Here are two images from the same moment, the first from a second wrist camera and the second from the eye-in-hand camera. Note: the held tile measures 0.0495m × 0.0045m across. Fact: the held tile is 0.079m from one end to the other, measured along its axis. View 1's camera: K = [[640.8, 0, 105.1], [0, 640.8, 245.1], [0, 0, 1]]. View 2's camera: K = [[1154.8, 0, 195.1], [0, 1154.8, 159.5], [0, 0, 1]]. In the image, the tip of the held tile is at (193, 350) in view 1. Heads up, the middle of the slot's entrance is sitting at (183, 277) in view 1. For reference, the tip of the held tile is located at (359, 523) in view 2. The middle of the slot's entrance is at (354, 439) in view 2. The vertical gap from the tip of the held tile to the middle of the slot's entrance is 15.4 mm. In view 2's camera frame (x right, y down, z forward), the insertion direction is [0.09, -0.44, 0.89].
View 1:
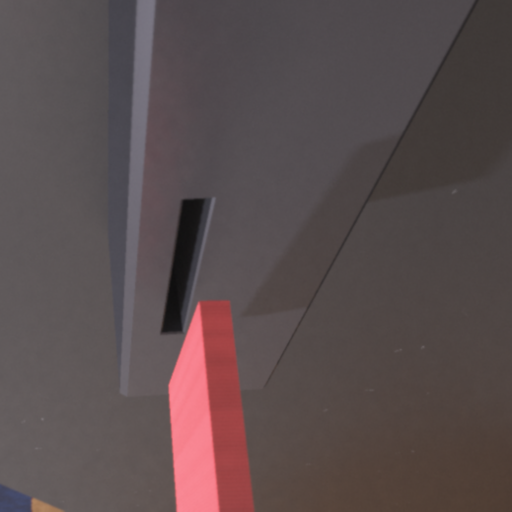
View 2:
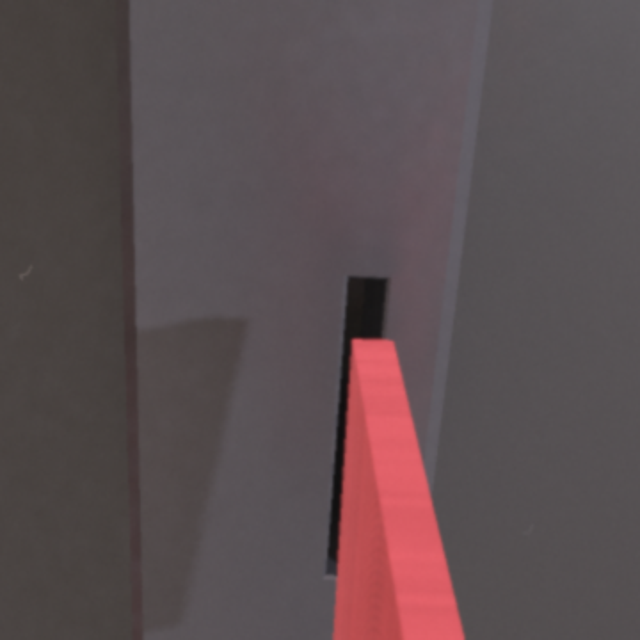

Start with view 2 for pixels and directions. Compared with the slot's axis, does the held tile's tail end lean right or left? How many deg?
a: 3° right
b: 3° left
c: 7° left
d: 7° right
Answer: a

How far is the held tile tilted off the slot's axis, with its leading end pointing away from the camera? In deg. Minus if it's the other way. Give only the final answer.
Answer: 7

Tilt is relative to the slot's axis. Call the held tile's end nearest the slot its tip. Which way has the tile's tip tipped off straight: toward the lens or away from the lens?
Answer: Away from the lens, by 7°.
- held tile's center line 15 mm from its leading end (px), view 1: (200, 434)
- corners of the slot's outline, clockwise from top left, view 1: (183, 200), (212, 199), (183, 333), (161, 334)
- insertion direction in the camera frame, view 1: [-0.06, -0.83, 0.55]
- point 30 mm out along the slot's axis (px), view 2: (364, 620)
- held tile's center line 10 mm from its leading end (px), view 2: (367, 578)
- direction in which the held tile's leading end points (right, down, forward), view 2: [0.05, -0.33, 0.94]
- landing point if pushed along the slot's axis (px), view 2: (354, 439)
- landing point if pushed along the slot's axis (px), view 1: (182, 277)
